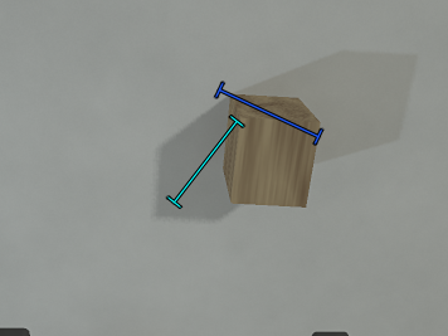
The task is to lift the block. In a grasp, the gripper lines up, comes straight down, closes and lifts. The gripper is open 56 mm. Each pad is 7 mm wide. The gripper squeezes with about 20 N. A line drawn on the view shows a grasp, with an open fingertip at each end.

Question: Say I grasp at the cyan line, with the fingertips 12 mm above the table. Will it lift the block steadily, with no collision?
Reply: No
